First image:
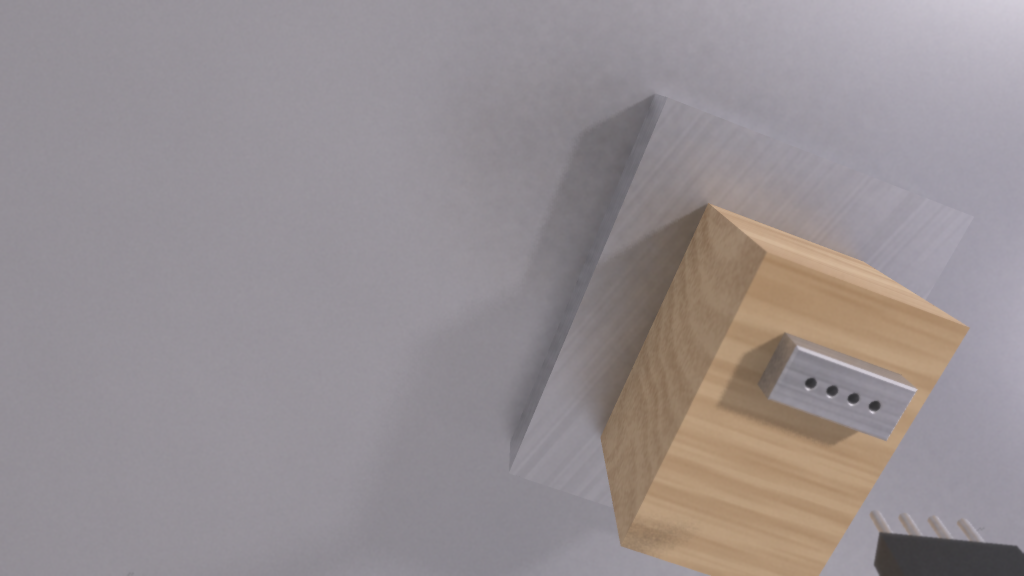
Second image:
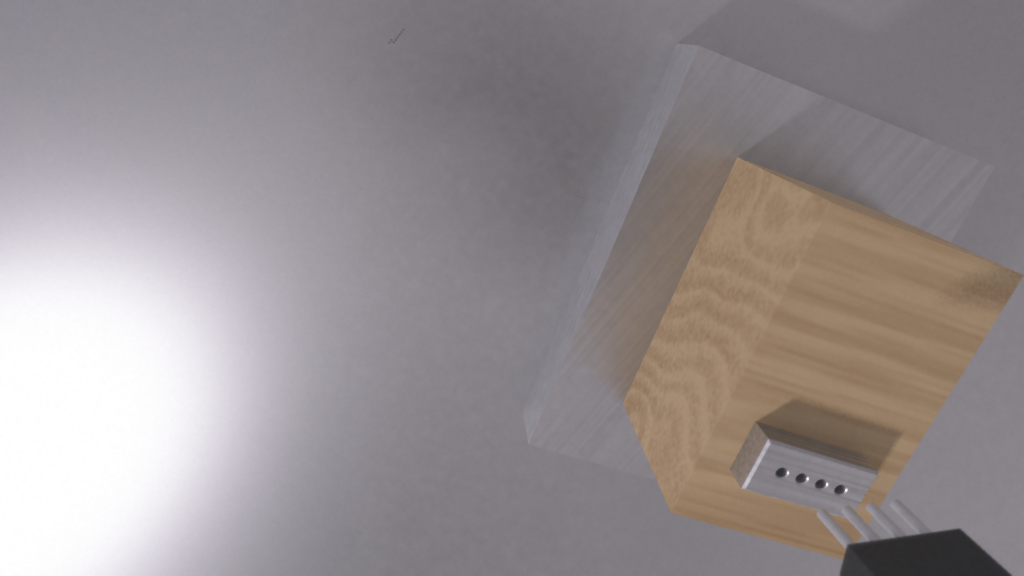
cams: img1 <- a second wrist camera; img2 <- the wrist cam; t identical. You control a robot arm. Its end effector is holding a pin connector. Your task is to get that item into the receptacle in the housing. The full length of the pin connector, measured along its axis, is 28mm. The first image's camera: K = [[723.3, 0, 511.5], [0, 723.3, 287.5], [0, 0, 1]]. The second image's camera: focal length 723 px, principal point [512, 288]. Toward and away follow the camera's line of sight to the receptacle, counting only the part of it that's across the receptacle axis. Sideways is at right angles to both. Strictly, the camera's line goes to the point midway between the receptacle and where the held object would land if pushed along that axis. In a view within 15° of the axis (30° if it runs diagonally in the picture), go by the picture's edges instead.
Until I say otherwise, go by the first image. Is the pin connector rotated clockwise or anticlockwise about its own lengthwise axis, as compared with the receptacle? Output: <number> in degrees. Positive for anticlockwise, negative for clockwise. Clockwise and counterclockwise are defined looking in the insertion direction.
+19
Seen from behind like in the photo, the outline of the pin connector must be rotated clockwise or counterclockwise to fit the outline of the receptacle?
clockwise
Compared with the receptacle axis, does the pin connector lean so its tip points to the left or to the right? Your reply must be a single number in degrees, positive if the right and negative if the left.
+3
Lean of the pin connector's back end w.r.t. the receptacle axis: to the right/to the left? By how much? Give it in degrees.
Left, 3°
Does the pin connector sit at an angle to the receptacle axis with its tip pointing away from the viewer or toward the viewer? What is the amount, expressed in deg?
Away, 7°
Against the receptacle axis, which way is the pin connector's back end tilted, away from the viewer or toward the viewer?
Toward
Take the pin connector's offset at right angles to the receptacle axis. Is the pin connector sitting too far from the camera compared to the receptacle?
Yes
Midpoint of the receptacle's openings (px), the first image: [843, 395]
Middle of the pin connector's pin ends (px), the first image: [918, 518]
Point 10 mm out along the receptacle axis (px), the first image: [874, 429]
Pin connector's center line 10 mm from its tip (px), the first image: [952, 567]
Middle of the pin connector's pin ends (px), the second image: [858, 508]
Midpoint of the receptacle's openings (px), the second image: [811, 481]
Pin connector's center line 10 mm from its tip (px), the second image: [914, 565]
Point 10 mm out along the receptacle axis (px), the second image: [844, 524]
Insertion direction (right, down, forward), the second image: [-0.07, -0.34, 0.94]
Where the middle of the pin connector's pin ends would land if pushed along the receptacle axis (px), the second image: [797, 434]
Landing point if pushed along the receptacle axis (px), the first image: [858, 447]
